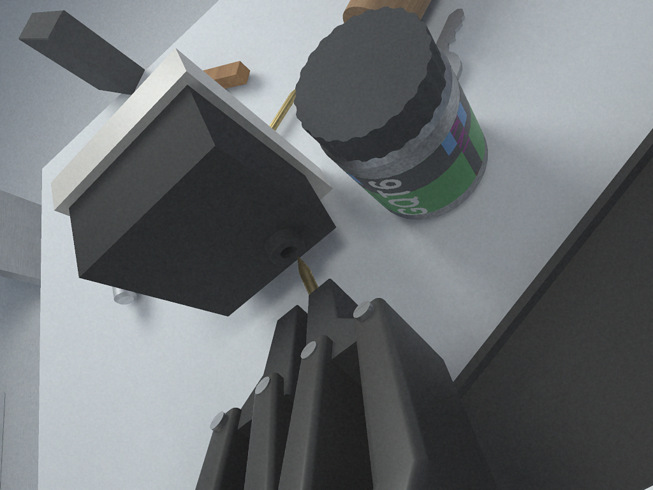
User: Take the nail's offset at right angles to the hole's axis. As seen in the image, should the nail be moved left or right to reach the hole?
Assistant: Left
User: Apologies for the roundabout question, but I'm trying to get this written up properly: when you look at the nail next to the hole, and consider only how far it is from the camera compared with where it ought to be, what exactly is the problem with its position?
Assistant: It's too close to the camera
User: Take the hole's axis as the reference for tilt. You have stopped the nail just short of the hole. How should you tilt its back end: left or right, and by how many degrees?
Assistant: Right, 2.2°
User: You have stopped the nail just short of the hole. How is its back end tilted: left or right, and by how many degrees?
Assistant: Left, 2.2°
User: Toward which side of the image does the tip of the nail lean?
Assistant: Right
